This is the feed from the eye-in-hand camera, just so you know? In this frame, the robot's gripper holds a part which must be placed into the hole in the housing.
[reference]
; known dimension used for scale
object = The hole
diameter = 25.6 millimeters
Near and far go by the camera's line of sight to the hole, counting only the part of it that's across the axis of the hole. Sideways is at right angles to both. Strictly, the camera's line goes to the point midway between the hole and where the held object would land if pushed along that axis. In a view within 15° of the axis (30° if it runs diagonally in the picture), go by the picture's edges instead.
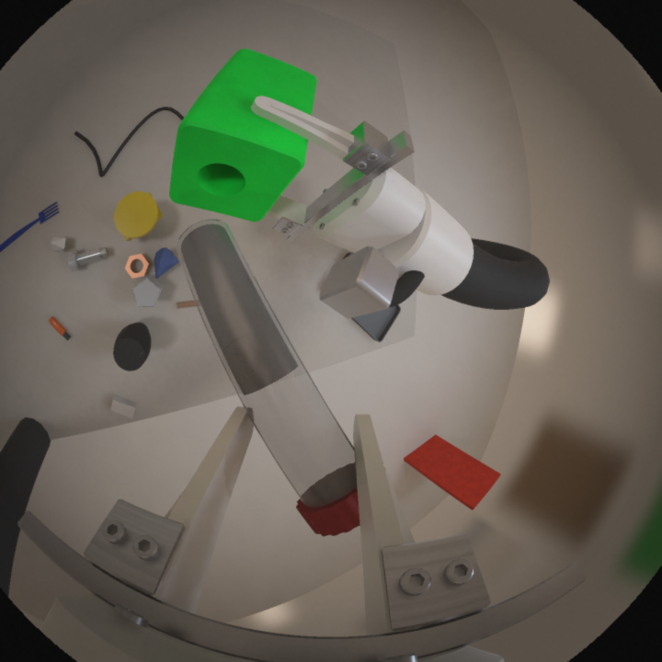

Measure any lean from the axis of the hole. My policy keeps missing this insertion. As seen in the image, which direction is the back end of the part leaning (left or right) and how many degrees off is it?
Right, 27 degrees
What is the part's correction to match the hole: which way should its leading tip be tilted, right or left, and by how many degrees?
Right, 27 degrees
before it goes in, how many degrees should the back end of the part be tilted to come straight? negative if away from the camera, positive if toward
-20°
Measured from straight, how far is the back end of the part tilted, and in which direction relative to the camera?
20°, toward the camera
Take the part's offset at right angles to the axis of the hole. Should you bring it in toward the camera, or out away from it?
Out away from it
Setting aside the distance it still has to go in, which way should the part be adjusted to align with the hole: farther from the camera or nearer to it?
Farther
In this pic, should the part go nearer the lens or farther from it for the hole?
Farther
